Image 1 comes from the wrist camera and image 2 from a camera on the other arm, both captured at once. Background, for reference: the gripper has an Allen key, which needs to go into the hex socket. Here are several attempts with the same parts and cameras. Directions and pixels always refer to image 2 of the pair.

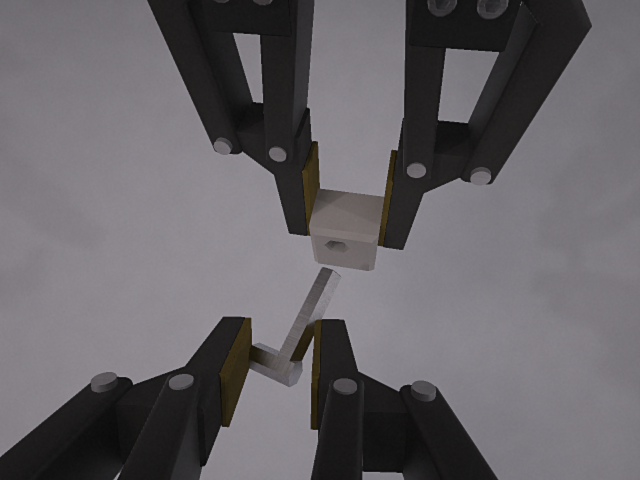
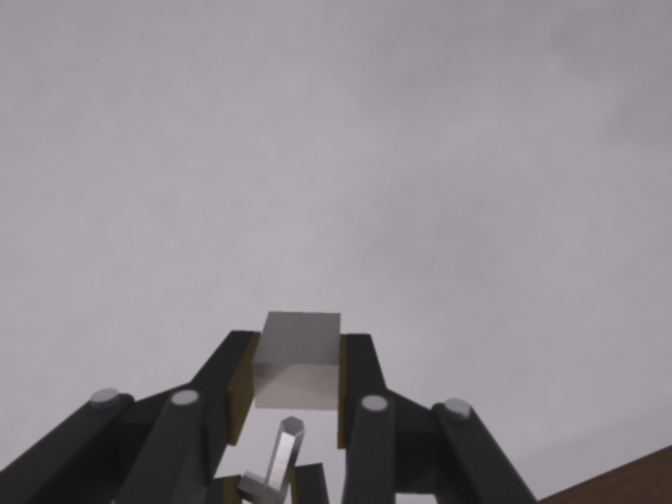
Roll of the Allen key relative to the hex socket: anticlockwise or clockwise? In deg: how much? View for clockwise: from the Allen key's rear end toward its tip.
14° anticlockwise

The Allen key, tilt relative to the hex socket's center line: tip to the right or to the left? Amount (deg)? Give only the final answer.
14° right

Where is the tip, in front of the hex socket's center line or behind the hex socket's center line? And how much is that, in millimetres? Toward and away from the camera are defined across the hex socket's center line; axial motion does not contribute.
1 mm in front

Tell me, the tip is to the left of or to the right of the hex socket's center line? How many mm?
0 mm
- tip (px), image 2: (293,424)
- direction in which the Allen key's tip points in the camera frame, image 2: [0.25, -0.89, -0.39]
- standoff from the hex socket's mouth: 10 mm

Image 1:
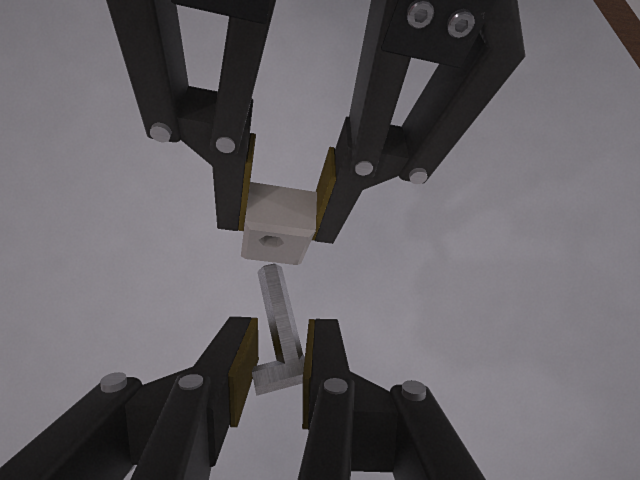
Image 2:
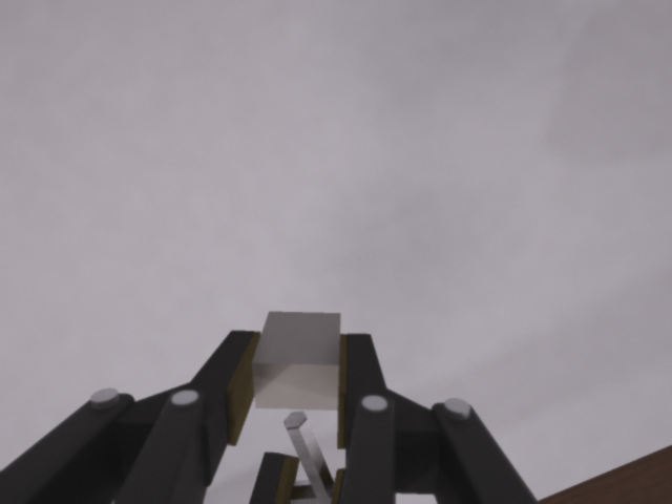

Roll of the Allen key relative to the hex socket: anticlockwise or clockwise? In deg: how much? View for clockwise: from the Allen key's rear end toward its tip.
6° anticlockwise

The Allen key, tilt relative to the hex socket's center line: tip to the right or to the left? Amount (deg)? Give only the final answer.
17° left

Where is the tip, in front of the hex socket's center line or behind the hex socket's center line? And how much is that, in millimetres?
0 mm

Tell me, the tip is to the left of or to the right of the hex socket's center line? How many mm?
0 mm
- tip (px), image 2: (294,419)
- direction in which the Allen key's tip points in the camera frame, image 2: [-0.28, -0.88, -0.38]
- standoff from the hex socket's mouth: 9 mm

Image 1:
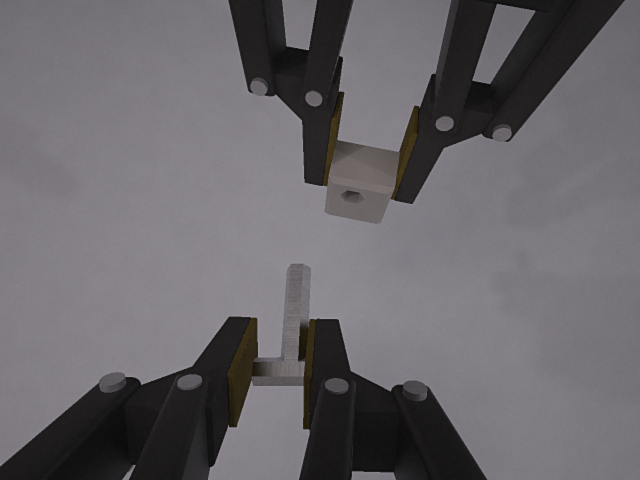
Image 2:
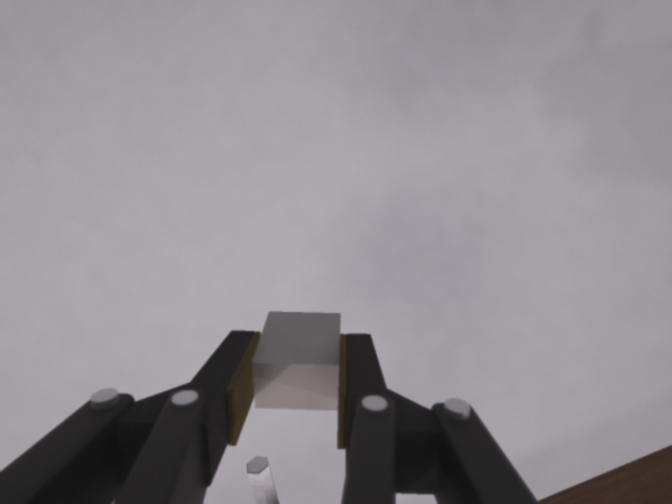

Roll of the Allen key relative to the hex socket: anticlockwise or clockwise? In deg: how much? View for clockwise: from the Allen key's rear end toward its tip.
12° anticlockwise

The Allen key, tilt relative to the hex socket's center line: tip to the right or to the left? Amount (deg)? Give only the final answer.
9° left

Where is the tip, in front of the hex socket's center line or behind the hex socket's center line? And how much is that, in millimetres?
3 mm behind

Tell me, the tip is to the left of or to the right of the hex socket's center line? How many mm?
11 mm left
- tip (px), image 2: (257,463)
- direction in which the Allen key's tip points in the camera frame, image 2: [-0.15, -0.93, -0.32]
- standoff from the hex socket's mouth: 28 mm

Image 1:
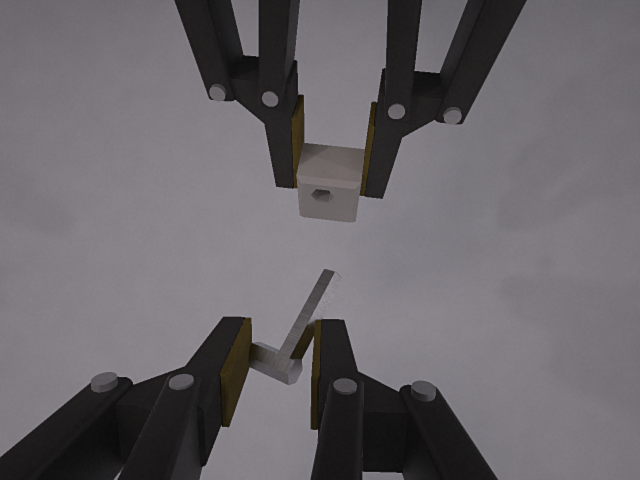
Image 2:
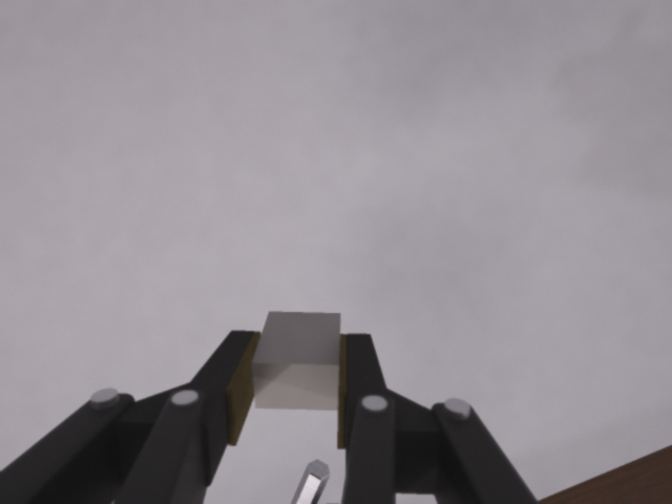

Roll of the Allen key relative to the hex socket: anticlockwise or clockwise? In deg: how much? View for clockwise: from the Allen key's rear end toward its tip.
18° anticlockwise

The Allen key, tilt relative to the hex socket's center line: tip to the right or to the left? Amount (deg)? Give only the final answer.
19° right

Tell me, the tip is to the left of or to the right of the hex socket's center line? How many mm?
7 mm right
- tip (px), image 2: (319,468)
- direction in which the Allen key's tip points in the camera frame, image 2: [0.33, -0.88, -0.35]
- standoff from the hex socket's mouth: 29 mm

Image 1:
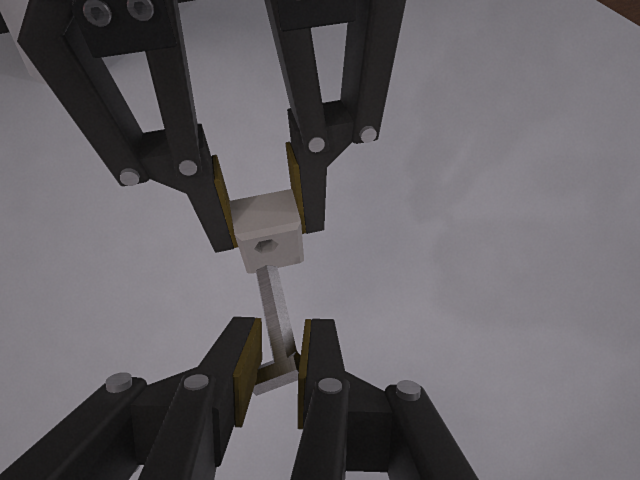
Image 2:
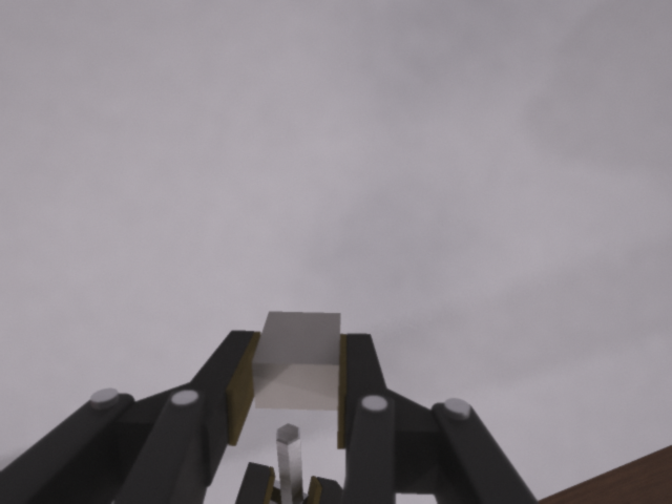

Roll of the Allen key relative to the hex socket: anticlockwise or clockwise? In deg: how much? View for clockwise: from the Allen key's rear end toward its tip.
23° anticlockwise

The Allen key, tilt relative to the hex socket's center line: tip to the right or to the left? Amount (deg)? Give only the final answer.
1° left

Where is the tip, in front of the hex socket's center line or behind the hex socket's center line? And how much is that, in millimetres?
3 mm in front

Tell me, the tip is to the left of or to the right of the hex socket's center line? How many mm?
2 mm left
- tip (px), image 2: (288,432)
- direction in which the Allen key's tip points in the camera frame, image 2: [0.00, -0.90, -0.45]
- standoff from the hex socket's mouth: 11 mm

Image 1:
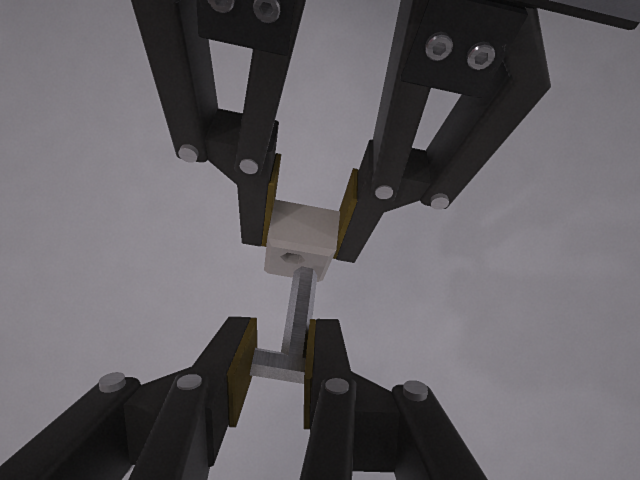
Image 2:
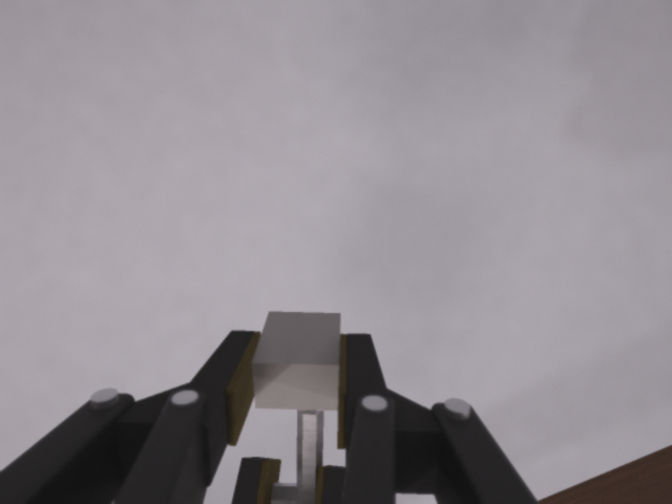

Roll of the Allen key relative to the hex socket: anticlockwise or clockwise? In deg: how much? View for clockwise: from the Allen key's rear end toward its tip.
1° clockwise

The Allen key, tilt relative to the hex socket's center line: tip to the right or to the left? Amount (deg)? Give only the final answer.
2° right

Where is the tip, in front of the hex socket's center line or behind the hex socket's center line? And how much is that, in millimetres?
1 mm in front

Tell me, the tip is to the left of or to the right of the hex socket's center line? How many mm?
5 mm right
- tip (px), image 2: (310,405)
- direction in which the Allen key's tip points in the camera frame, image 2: [0.03, -0.97, -0.25]
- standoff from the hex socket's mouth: 4 mm
